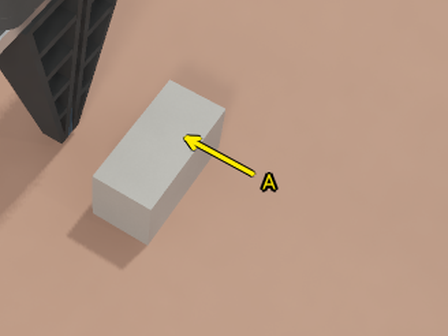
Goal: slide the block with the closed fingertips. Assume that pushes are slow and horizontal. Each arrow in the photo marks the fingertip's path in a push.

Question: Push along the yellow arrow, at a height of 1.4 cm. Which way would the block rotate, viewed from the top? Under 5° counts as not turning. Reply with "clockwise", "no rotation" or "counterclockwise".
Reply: counterclockwise
